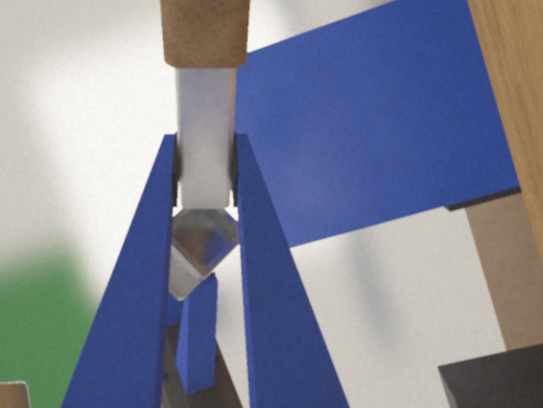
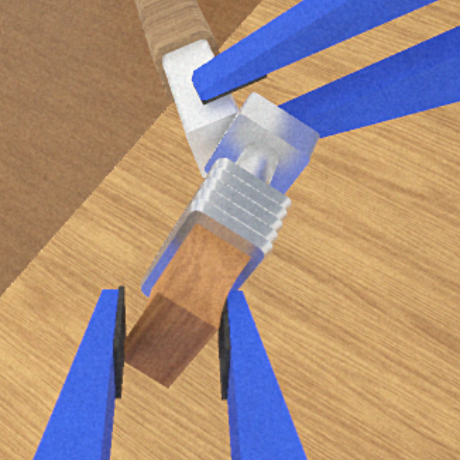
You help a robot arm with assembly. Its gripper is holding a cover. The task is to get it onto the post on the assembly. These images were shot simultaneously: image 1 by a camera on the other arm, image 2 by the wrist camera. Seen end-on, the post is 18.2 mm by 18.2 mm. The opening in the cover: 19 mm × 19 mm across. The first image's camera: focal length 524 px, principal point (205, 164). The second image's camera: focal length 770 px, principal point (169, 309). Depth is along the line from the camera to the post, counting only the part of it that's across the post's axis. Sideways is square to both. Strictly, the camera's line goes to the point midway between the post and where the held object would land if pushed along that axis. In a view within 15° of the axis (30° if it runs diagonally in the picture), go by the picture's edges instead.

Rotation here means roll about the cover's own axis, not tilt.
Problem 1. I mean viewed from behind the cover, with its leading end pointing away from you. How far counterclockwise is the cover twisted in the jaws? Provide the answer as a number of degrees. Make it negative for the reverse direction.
-25
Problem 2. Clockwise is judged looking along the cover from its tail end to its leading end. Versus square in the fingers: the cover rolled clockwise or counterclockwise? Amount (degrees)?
clockwise, 25°
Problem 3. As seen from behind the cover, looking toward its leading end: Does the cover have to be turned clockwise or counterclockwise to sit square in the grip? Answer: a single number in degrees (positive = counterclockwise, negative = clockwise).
25
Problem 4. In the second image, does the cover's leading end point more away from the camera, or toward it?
away
